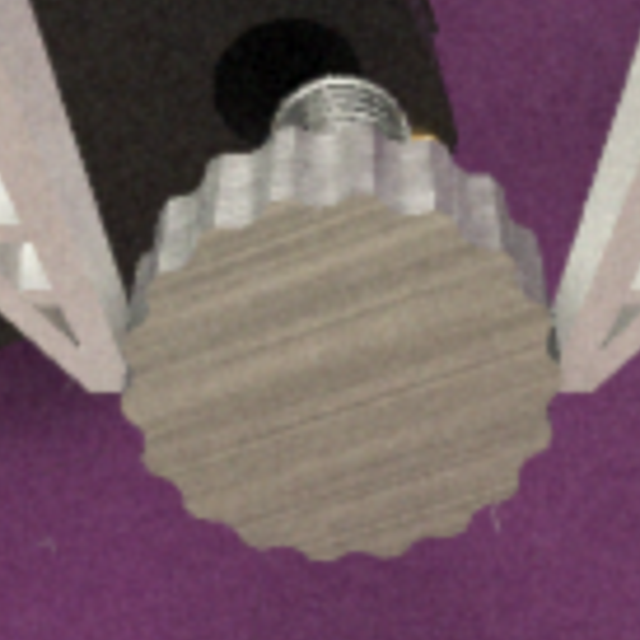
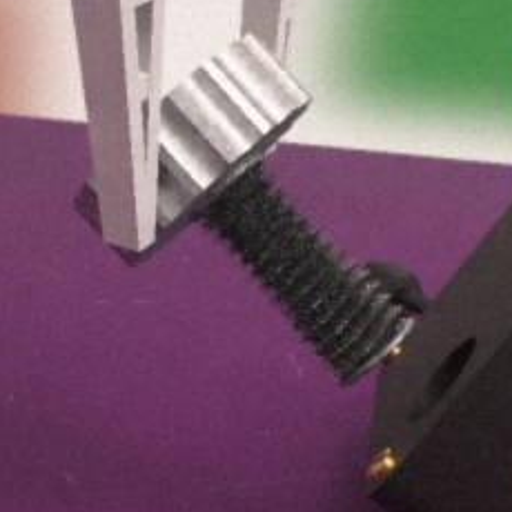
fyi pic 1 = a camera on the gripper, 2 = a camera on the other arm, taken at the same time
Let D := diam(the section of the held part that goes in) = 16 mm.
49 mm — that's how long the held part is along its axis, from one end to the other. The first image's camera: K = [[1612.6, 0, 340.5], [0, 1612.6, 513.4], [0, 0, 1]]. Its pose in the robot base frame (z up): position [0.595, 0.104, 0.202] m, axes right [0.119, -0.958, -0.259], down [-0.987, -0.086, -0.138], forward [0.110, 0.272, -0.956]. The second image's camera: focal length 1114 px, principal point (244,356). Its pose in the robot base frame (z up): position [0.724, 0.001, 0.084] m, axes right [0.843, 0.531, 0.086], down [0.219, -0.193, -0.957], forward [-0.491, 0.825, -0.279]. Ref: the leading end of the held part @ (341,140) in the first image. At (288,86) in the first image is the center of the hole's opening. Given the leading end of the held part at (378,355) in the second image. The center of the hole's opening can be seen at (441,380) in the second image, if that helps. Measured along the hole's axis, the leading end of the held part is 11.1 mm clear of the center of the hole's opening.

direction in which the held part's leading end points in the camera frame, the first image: [0.00, -0.63, 0.78]
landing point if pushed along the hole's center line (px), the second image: (434,397)
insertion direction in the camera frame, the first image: [-0.11, -0.74, 0.67]
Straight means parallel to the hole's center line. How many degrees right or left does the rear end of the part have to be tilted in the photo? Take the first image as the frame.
5° right.
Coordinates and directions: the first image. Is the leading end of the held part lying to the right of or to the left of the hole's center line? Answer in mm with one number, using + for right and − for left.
4.9
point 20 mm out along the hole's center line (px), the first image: (303,191)
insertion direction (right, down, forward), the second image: [0.80, 0.59, 0.04]
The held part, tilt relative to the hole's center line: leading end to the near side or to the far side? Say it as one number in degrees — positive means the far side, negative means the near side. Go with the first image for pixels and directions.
10
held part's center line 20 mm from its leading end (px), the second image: (292,261)
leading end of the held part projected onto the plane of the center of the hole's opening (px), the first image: (330,84)
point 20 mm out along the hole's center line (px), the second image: (342,306)
